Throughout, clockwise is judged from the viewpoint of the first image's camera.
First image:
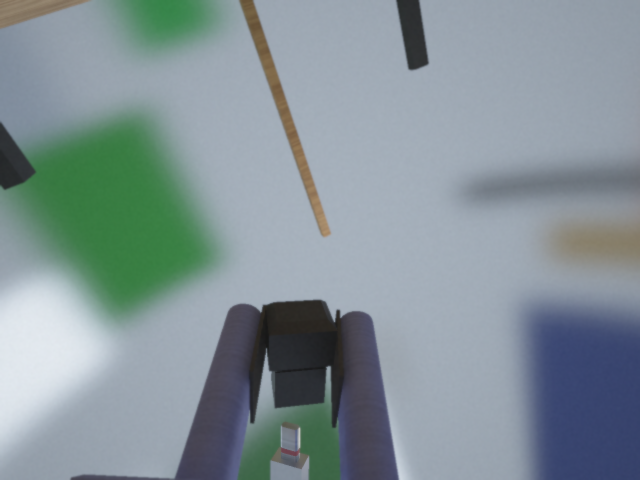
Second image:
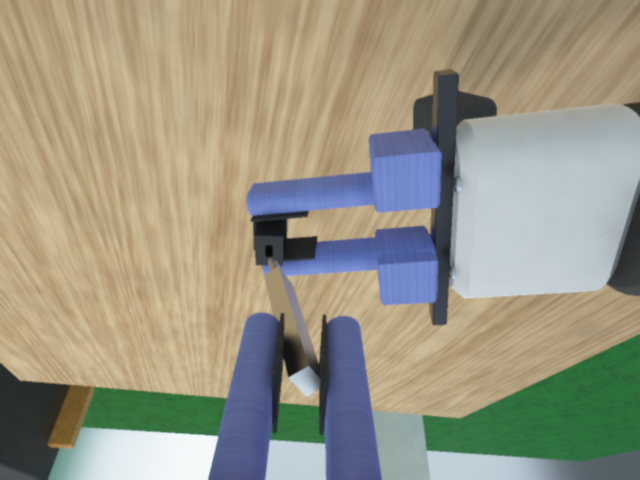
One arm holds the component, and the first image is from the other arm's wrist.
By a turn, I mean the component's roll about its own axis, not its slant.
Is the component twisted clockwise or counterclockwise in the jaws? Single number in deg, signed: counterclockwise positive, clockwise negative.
-31
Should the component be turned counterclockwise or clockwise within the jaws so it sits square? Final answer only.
Counterclockwise
